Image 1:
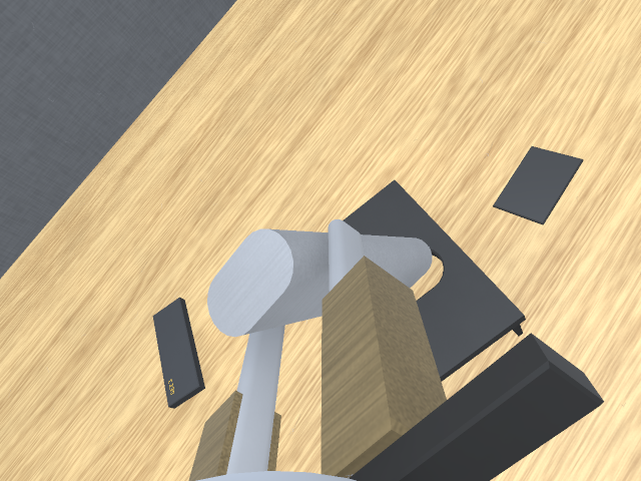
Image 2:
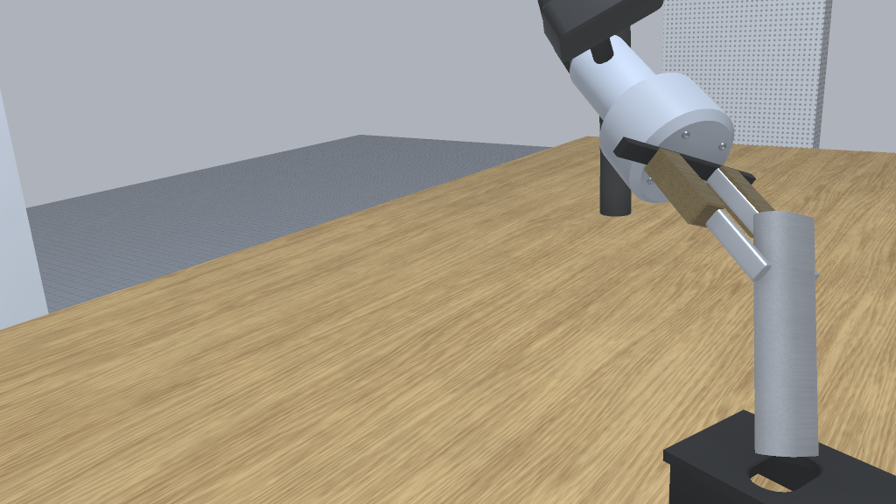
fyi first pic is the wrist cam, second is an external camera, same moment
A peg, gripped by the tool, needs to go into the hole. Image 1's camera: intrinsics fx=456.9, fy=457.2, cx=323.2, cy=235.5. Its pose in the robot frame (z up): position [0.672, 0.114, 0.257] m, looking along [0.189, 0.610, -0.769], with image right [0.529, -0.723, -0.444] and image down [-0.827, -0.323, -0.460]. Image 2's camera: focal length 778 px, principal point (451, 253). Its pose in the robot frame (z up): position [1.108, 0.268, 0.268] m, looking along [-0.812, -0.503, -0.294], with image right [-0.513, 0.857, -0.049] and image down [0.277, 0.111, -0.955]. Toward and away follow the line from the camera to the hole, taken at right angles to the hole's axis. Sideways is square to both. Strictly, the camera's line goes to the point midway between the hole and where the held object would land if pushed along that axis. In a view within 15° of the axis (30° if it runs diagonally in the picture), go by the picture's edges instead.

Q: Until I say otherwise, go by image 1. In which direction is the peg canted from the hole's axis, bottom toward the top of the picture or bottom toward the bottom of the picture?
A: Up
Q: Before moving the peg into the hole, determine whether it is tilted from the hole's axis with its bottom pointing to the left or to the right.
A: Right
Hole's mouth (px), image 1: (407, 279)
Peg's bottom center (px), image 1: (401, 268)
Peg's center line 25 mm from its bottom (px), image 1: (382, 270)
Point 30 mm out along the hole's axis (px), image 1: (388, 255)
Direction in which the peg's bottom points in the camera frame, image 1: [0.52, 0.02, 0.86]
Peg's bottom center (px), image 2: (786, 454)
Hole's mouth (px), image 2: (784, 470)
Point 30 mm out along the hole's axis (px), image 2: (789, 418)
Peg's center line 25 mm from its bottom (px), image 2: (786, 404)
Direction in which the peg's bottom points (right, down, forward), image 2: [-0.05, 0.99, -0.14]
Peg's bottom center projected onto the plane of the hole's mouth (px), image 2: (785, 472)
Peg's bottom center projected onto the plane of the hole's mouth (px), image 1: (407, 276)
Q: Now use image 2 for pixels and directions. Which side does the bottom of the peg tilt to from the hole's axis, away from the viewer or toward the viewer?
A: Toward
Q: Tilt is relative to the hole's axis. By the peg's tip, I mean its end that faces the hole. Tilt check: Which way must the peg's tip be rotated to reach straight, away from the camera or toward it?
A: The tip must be rotated 25° away from the camera.
